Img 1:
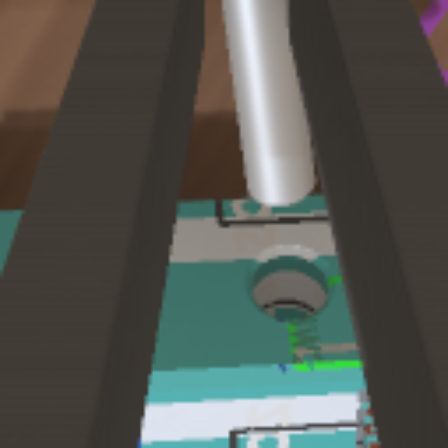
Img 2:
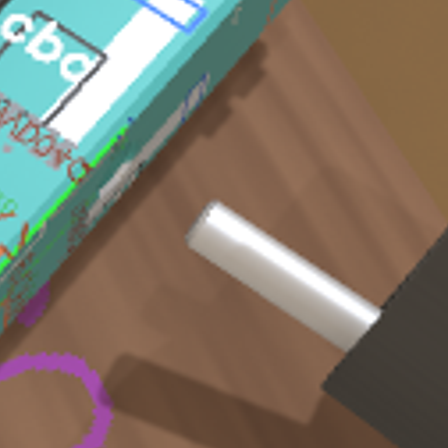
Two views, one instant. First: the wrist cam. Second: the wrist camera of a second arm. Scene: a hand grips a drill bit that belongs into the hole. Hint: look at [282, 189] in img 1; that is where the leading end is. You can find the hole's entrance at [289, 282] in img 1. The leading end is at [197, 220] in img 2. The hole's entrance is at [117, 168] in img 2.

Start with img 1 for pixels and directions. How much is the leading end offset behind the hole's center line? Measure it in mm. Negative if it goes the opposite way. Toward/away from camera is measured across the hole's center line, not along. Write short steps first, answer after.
Img 1: leading end at [282, 189], hole at [289, 282]
Img 2: leading end at [197, 220], hole at [117, 168]
Let g be the gap along the axis, d the offset away from img 1's camera, and s the offset to the right in img 1
s ≈ -1.1 mm
In img 1 it looks 8.8 mm out along the axis: 0.64 g + 0.77 d = 8.8
In img 2 it looks 12.3 mm out along the axis: 0.97 g + 0.19 d - 0.12 s = 12.3
Solving: g = 12.3 mm, d = 1.2 mm
Answer: +1.2
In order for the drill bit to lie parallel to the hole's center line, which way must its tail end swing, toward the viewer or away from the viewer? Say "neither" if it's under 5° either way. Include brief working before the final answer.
If it were straight, the drill bit would be seen about 42° from end-on
It's seen about 54° from end-on
Its tail end leans 54 - 42 = 12° away from the viewer, so its leading end points toward the viewer
Answer: toward
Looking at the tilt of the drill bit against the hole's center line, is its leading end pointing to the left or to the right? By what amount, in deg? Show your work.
Leading end at [282, 189]
20 mm back along its center line: [259, 19]
If it were straight, that would be at [286, 44]
The difference has a component of 28.6 px to the left
At about 10.06 px/mm, that's 28.6 / 10.06 = 2.8 mm
Its tail end leans asin(2.8 / 20) = 8° that way, so its leading end points to the right
Answer: right, 8°
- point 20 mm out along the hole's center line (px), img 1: [294, 144]
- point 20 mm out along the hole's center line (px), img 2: [243, 254]
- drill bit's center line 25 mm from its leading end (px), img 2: [359, 328]
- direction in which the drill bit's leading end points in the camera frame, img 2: [-0.82, -0.56, 0.09]
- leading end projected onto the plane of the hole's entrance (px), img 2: [121, 168]
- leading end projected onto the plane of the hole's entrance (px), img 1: [279, 271]
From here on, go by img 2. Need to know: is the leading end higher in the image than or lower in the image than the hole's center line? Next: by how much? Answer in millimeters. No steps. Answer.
higher, 0.3 mm
